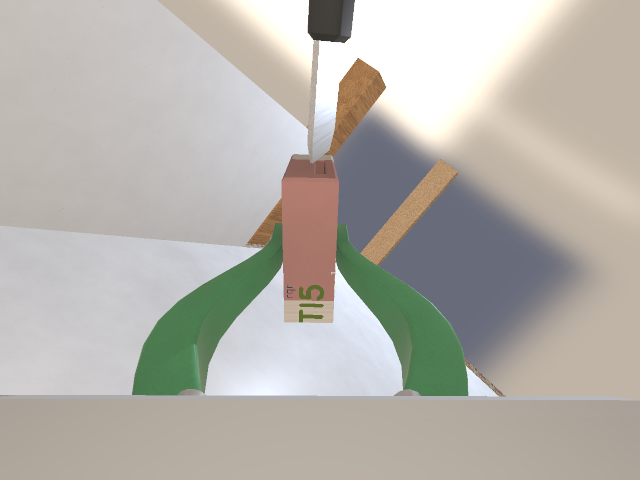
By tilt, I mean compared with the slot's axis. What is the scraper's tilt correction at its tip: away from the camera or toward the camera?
The tip needs 7° toward the camera.
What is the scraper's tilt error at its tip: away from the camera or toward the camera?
The tip is off by 7° away from the camera.
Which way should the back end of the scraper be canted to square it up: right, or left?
It should be canted left.
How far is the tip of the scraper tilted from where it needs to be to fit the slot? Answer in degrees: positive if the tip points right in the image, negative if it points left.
-3°
